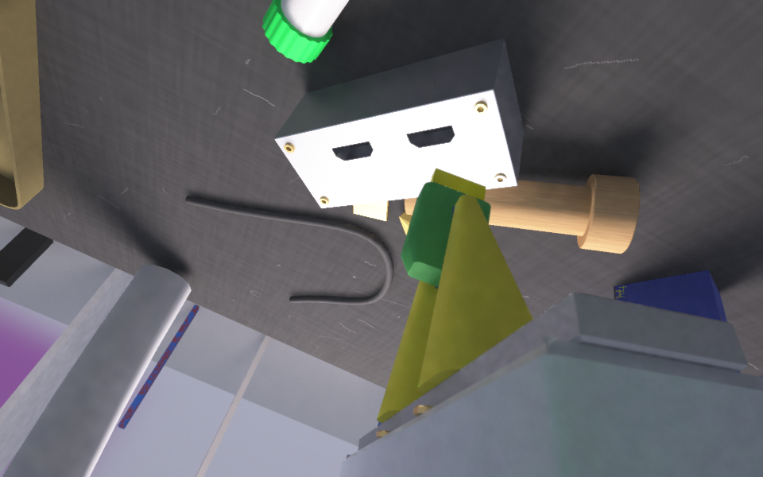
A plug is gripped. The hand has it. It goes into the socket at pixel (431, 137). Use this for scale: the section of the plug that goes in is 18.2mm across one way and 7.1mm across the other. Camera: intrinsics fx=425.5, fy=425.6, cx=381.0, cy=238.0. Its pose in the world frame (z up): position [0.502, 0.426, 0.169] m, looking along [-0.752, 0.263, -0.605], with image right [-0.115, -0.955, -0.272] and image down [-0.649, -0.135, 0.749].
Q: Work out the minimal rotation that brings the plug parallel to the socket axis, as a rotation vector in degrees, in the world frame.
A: [-1, 2, 0]
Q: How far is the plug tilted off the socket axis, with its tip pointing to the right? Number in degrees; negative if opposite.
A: -1
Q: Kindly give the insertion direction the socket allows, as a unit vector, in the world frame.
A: [0.00, 0.00, -1.00]
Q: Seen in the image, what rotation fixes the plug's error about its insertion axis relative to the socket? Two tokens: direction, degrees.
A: anticlockwise 38
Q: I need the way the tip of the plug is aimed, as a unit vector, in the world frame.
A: [0.03, 0.02, -1.00]
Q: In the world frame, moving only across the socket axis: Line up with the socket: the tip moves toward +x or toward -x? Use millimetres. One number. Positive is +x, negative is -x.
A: 0.8
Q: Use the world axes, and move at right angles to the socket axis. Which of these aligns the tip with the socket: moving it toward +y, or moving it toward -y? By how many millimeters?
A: +y, 13.7 mm
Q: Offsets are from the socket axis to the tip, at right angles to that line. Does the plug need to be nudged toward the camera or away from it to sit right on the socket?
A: Away from it
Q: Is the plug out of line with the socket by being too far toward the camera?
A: Yes
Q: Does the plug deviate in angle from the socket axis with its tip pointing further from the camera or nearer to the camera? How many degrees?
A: Nearer, 1 deg
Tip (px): [457, 183]
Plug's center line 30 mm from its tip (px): [442, 252]
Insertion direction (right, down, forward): [0.27, -0.75, 0.60]
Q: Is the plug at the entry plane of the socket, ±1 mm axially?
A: No
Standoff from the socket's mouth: 23.2 mm
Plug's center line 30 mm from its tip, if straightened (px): [440, 250]
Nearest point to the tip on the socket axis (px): [418, 177]
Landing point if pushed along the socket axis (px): [467, 141]
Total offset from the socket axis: 13.7 mm
